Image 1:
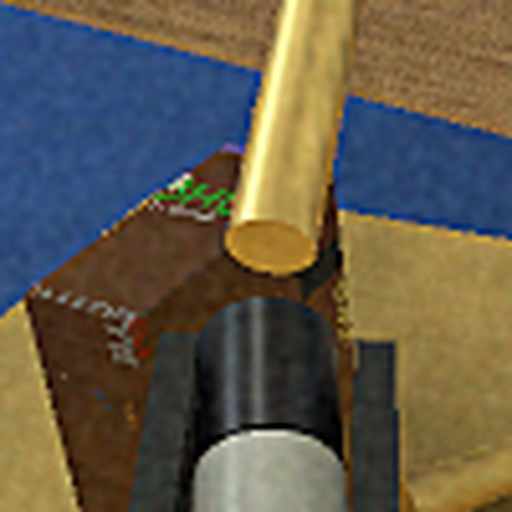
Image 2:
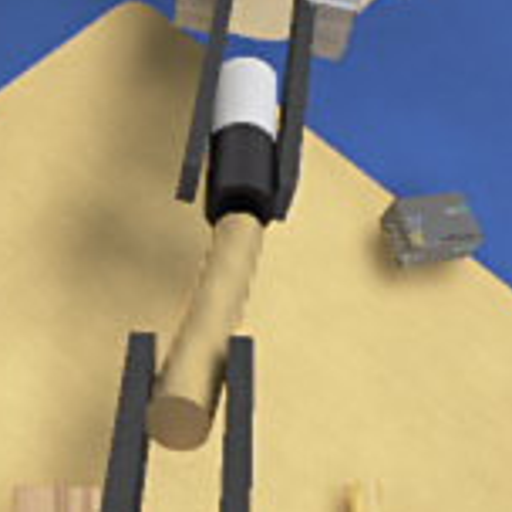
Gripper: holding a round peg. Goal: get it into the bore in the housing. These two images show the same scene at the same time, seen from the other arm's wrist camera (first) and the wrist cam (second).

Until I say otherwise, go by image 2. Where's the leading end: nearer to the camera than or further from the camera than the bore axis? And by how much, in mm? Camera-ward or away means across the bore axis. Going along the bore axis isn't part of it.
5.1 mm nearer
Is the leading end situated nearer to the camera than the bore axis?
Yes
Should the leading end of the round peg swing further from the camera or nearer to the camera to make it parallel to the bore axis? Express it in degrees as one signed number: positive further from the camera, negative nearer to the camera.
-19
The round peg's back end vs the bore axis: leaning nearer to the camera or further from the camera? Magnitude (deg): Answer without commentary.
19° nearer
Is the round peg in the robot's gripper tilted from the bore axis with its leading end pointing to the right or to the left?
Right
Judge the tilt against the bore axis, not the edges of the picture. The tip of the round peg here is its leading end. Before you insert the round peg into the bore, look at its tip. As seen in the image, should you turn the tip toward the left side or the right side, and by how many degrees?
The left side, 7 degrees
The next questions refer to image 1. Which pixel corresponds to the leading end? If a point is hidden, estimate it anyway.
[270, 246]
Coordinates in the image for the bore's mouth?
[266, 350]
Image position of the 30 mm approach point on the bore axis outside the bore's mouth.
[264, 199]
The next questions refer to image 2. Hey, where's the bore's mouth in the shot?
[238, 211]
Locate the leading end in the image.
[239, 237]
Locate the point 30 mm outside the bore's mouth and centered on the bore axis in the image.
[233, 315]
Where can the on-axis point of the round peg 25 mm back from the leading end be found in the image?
[219, 295]
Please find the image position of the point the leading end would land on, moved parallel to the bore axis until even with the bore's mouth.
[241, 194]
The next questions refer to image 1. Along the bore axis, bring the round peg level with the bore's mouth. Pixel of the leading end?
[271, 316]
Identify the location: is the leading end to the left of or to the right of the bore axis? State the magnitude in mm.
0.6 mm right
